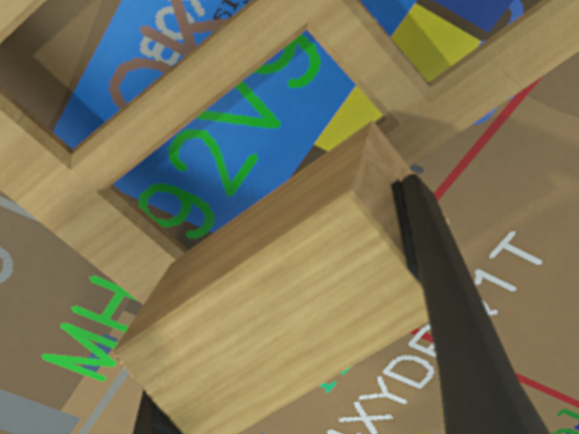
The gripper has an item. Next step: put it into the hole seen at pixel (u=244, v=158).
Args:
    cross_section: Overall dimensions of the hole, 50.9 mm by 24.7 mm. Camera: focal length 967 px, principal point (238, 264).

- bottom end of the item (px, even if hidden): (304, 241)
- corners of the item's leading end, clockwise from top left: (176, 262), (371, 123), (444, 218), (245, 345)
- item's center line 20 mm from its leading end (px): (287, 286)
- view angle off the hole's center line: 32°
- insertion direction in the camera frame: [-0.02, -0.62, 0.79]
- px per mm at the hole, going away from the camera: 4.4
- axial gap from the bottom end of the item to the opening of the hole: 0.0119 m
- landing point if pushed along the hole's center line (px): (300, 206)
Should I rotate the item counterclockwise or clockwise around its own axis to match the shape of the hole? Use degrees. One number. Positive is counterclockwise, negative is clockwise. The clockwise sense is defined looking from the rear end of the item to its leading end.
0
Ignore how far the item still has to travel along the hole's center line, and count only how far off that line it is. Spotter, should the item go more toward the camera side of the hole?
Yes
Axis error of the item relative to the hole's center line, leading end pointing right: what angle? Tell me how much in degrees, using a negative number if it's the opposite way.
12
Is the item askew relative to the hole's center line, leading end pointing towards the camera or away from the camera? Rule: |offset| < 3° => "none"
away
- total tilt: 19°
